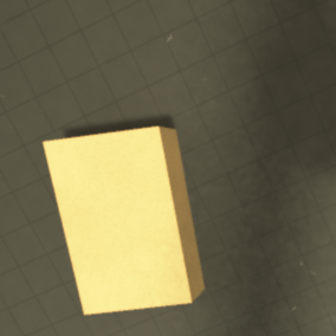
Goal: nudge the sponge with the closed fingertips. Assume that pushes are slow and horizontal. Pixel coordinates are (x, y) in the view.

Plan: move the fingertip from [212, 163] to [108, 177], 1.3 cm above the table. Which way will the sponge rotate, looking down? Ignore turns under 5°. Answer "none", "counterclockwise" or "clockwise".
counterclockwise
